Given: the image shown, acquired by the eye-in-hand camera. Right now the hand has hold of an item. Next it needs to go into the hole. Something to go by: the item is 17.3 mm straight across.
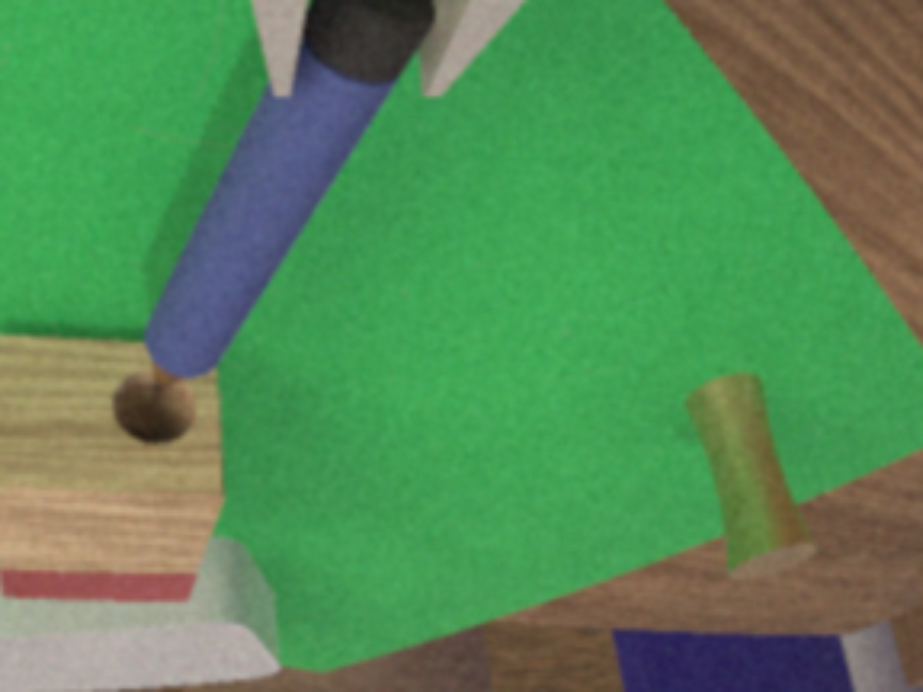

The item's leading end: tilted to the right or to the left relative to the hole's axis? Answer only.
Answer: left
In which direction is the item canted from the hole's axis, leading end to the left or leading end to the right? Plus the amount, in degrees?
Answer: 9° left
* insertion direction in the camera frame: [-0.23, 0.61, 0.76]
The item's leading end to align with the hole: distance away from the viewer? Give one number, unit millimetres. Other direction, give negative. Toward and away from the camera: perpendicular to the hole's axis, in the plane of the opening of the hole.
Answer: -0.9
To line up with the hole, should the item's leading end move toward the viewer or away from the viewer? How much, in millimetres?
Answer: 0.9 mm toward
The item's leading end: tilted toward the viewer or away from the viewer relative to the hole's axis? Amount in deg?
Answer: 2° toward
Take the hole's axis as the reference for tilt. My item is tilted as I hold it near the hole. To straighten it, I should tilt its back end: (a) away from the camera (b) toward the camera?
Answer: b
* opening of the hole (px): (154, 406)
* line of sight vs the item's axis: 32°
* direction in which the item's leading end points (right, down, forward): [-0.39, 0.59, 0.71]
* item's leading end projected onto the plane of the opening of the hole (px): (154, 402)
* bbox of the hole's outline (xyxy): [112, 369, 196, 444]
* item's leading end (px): (157, 387)
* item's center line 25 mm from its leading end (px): (188, 331)
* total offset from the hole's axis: 0.9 mm
